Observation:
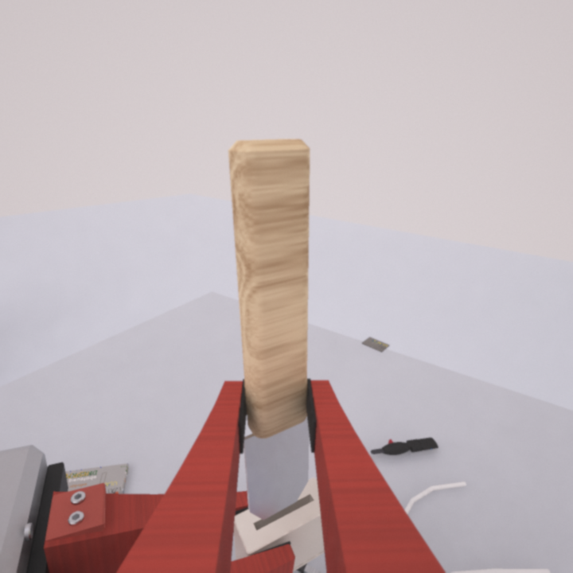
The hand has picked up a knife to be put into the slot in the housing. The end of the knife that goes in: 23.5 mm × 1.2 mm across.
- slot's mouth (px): (284, 511)
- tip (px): (280, 510)
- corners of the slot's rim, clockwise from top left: (253, 523), (310, 493), (314, 500), (256, 530)
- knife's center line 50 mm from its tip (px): (276, 400)
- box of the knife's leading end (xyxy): [262, 500, 296, 520]
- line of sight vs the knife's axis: 35°
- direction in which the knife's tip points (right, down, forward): [0.01, 0.92, 0.40]
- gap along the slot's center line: 10.5 mm
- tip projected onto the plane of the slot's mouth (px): (279, 528)

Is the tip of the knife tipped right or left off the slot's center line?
right

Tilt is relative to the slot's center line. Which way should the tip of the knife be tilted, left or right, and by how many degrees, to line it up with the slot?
Left, 2 degrees

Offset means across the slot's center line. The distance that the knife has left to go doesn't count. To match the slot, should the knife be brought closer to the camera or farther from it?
Farther

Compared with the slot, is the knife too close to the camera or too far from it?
Too close

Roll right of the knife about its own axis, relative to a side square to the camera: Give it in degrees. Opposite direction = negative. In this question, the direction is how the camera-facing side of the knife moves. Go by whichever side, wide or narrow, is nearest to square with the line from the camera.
28

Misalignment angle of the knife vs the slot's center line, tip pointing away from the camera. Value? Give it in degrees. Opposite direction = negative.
-1

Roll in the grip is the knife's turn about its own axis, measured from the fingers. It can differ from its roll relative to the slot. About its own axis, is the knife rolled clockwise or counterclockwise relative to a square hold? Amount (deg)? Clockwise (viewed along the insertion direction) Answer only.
counterclockwise, 28°

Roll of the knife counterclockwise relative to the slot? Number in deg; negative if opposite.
1
